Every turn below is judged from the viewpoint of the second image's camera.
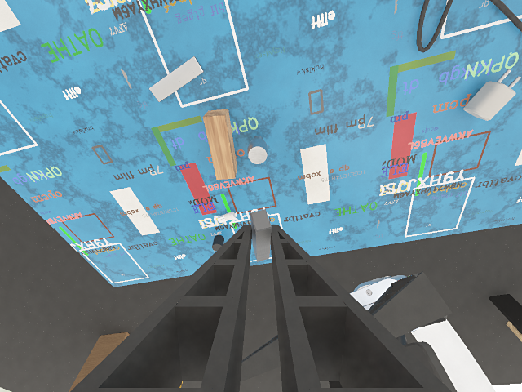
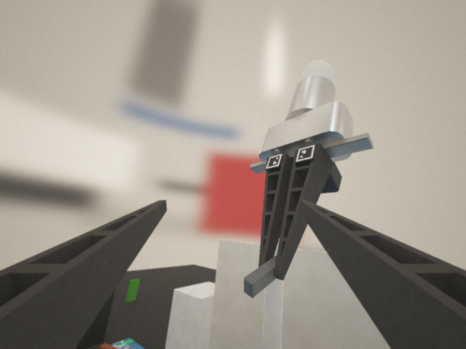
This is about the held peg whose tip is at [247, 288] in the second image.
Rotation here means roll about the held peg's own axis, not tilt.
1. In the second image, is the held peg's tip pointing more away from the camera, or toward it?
Toward
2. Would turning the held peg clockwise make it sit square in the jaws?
No
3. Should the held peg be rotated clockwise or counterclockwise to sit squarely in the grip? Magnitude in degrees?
Counterclockwise, 16 degrees
